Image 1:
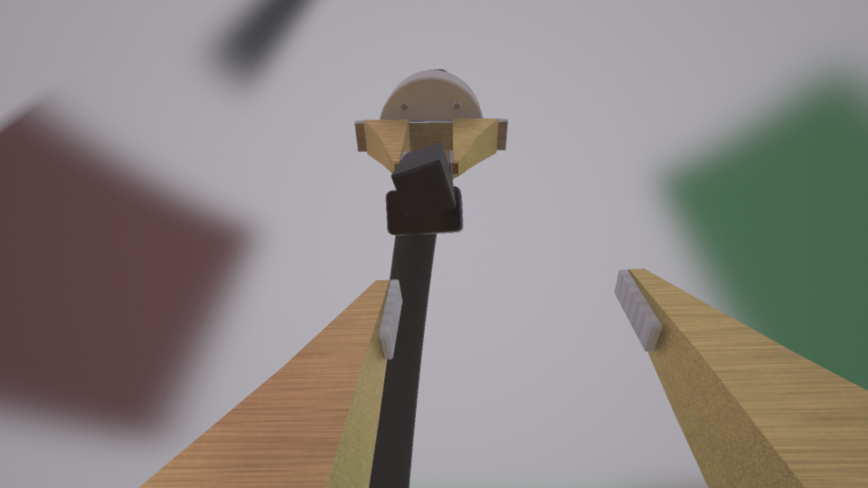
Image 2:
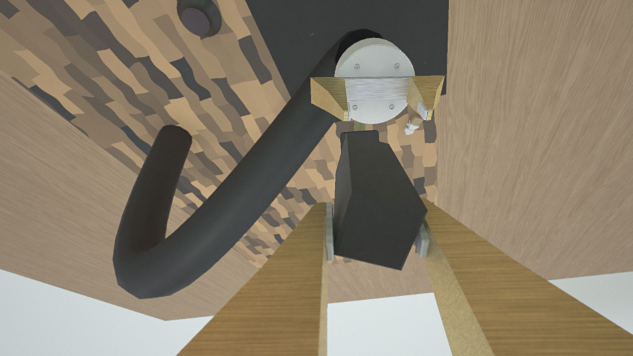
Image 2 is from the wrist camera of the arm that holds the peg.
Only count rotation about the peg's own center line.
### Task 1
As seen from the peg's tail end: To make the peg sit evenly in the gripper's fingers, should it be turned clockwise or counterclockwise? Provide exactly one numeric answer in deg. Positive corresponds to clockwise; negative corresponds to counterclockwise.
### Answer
-18
